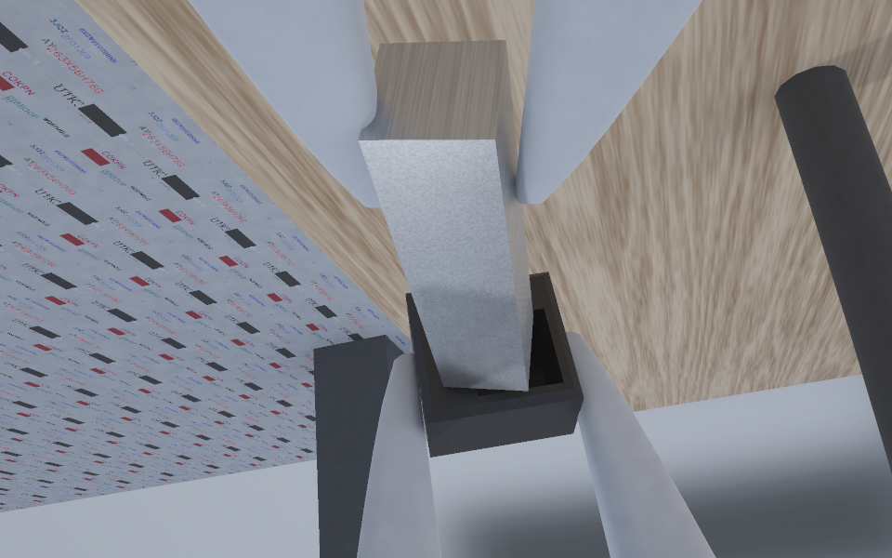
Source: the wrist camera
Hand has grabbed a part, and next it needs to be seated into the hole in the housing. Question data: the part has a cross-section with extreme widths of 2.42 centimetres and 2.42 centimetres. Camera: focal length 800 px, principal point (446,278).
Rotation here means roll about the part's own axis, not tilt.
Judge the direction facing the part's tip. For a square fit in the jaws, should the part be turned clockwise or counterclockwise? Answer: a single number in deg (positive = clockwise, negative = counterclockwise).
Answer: +7
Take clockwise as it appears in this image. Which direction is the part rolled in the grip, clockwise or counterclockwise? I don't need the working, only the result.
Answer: Clockwise
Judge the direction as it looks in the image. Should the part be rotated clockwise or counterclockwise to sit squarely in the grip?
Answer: Counterclockwise
